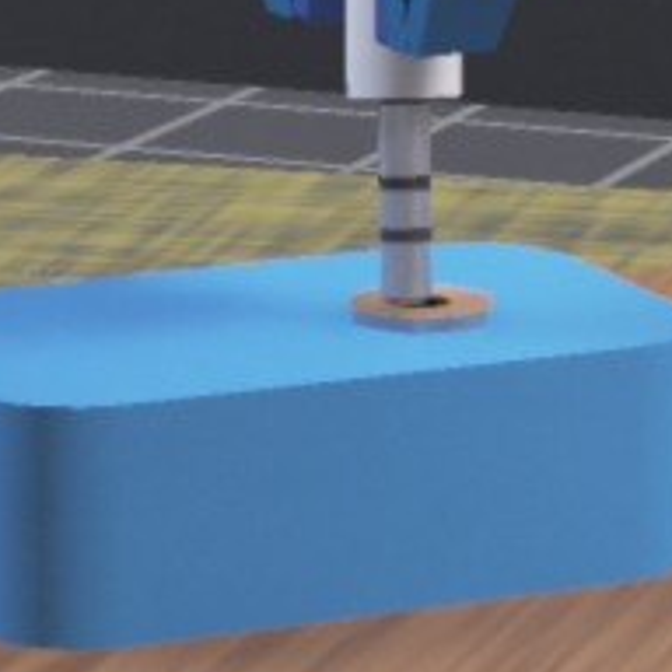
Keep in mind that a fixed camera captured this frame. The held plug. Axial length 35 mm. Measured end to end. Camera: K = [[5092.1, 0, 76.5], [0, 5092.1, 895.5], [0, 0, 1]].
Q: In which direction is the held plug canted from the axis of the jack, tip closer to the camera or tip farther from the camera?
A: Closer
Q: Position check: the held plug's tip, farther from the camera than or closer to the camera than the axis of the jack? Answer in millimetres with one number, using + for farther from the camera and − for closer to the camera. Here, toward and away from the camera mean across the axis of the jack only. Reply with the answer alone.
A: -2
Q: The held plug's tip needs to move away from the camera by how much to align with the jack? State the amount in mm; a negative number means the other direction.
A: 2
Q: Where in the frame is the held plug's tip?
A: (406, 303)
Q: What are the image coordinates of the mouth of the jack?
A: (421, 301)
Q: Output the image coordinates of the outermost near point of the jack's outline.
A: (421, 308)
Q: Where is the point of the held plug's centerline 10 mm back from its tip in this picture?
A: (404, 155)
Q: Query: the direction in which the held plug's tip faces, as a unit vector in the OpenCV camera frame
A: [0.02, 0.98, 0.19]
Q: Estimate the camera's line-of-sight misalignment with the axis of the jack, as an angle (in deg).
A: 77
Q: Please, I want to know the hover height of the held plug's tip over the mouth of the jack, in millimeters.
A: 0
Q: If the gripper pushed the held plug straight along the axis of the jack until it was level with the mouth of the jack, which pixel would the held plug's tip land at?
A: (406, 308)
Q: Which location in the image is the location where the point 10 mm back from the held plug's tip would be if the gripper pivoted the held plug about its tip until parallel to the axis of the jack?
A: (407, 158)
